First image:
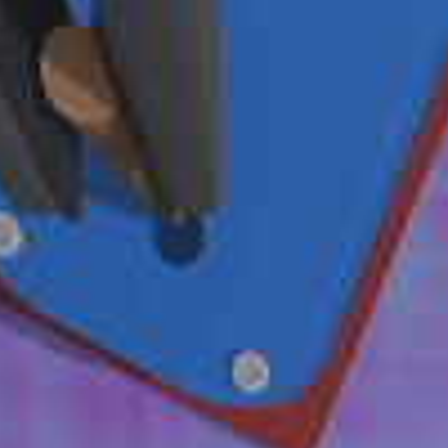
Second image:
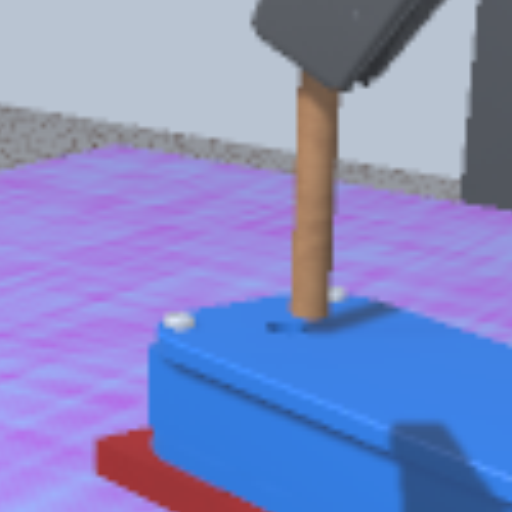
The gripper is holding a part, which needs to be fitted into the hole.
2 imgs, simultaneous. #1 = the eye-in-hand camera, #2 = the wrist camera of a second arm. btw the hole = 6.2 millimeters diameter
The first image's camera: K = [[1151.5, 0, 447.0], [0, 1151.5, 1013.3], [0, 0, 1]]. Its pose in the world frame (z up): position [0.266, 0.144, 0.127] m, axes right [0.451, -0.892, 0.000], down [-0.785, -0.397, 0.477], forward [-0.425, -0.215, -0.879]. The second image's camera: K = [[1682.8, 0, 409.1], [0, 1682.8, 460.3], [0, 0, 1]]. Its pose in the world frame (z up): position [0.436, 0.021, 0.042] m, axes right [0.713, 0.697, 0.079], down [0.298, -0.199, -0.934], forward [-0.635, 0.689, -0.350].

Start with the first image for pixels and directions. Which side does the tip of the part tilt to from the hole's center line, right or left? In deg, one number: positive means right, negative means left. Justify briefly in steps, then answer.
Tip at (166, 192)
30 mm back along its center line: (123, 132)
If it were straight, that would be at (90, 139)
The difference has a component of 33.9 px right
At about 11.89 px/mm, that's 33.9 / 11.89 = 2.9 mm
Its back end leans asin(2.9 / 30) = 6° that way, so its tip points left
Answer: -6
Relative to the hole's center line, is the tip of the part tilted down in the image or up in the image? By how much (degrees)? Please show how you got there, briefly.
Tip at (166, 192)
30 mm back along its center line: (123, 132)
If it were straight, that would be at (90, 139)
The difference has a component of 6.7 px up in the image
At about 14.87 px/mm, that's 6.7 / 14.87 = 0.5 mm
Its back end leans asin(0.5 / 30) = 1° that way, so its tip points down in the image
Answer: Down, 1°
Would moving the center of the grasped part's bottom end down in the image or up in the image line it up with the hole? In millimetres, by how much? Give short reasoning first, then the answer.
Tip at (166, 192), hole at (176, 232)
Gap along the axis ≈ 2.8 mm
Pushed straight in, it lands at (172, 196)
Its miss has a component of 36.3 px up in the image
Scale that way ≈ 11.06 px/mm
Offset = 36.3 / 11.06 = 3.3 mm
Answer: Down, 3.3 mm
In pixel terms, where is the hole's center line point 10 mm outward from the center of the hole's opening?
(156, 221)
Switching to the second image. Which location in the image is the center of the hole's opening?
(286, 327)
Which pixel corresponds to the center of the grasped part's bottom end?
(309, 312)
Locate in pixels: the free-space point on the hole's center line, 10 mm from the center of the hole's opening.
(290, 259)
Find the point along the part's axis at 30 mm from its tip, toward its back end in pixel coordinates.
(318, 102)
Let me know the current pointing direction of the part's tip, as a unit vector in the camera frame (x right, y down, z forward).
[-0.06, 0.90, 0.44]
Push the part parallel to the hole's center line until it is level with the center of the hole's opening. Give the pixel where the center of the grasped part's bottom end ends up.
(308, 331)
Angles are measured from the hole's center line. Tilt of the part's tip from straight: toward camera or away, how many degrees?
Away, 5°
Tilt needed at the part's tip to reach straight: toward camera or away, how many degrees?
Toward, 5°
